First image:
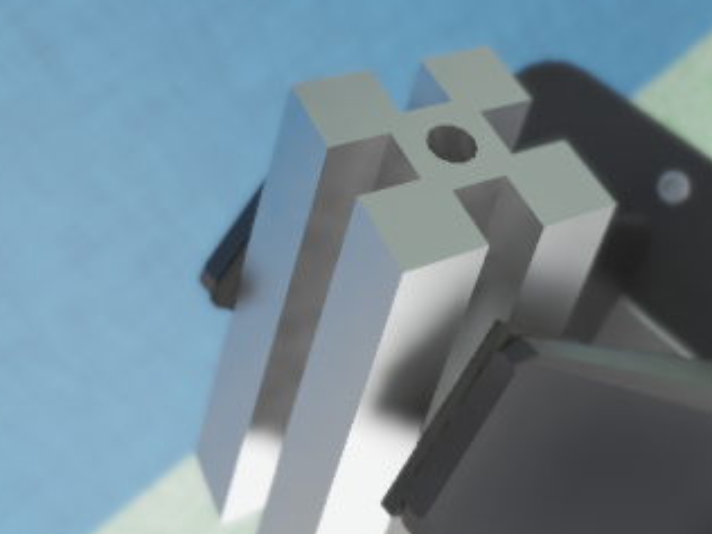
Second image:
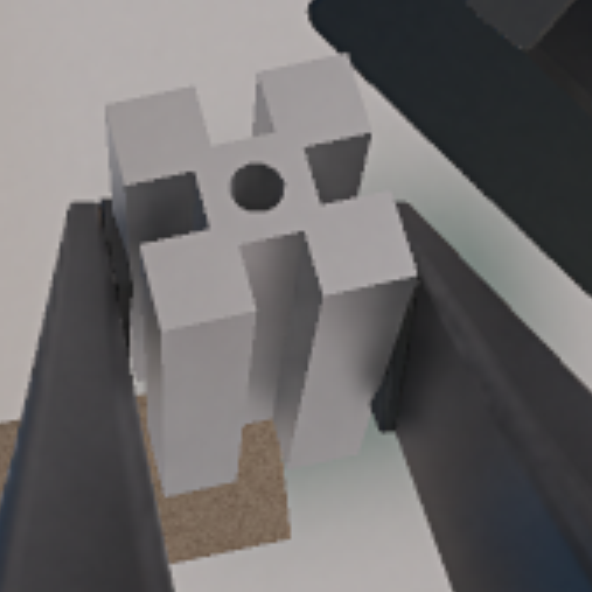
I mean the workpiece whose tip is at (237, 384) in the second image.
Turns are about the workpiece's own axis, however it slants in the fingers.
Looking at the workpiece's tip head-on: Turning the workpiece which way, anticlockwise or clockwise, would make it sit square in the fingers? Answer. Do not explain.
anticlockwise

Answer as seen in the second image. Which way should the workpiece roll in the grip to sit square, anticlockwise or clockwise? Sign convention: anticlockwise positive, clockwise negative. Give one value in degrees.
-10

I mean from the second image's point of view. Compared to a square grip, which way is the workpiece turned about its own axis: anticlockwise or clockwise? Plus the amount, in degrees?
anticlockwise, 10°

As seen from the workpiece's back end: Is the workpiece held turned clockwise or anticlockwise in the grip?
anticlockwise
